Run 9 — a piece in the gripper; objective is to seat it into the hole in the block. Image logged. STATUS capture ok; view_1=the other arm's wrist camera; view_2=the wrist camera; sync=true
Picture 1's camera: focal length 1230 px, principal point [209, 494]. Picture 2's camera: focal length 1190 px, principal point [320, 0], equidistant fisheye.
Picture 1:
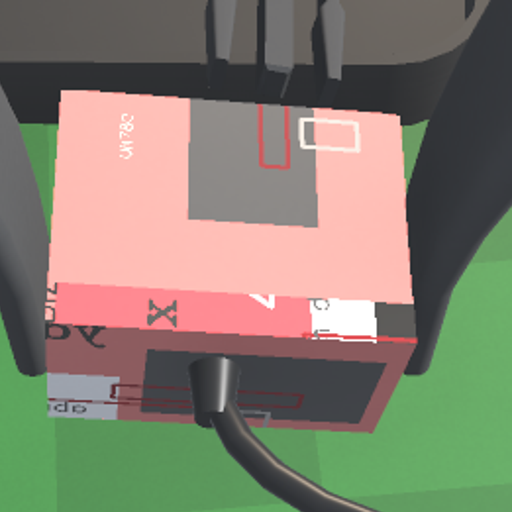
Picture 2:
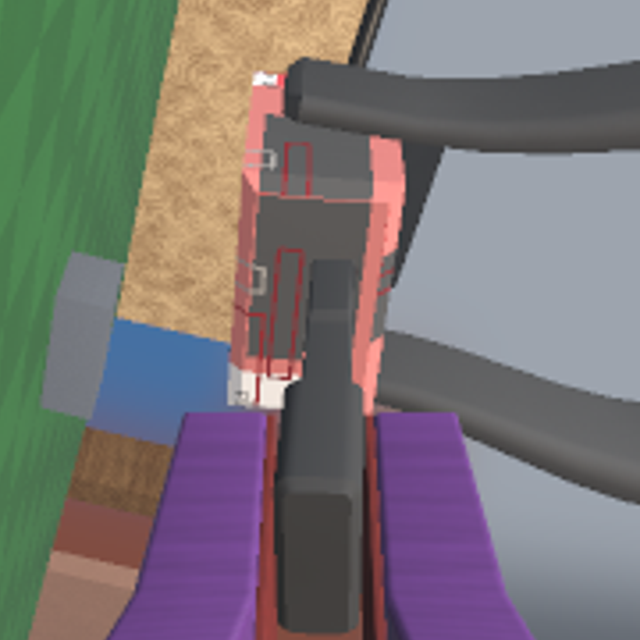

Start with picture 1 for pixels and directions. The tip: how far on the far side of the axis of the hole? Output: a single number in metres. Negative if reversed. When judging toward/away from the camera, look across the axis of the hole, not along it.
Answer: +0.001
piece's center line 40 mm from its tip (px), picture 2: [318, 545]
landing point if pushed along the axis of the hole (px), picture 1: [275, 141]
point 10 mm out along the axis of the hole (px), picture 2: [329, 366]
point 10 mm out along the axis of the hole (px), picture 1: [215, 69]
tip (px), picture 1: [273, 83]
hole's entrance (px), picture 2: [328, 318]
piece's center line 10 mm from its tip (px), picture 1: [274, 24]
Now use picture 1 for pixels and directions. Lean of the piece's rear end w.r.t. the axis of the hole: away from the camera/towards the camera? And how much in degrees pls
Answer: away, 3°
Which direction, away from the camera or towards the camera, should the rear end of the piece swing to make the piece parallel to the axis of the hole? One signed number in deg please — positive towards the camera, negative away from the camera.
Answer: +3
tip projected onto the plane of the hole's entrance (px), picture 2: [332, 273]
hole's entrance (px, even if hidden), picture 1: [214, 135]
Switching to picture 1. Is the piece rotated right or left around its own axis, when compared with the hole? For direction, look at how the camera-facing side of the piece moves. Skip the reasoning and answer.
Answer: right
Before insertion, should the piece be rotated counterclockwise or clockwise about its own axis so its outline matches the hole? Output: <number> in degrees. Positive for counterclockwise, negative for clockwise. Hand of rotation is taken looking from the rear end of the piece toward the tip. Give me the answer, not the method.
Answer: -5
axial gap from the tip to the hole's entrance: 0.009 m
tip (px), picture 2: [332, 313]
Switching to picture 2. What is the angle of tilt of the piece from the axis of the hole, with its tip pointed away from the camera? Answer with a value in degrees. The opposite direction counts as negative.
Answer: +2
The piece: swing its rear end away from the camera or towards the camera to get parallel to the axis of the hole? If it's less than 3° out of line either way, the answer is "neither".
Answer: neither
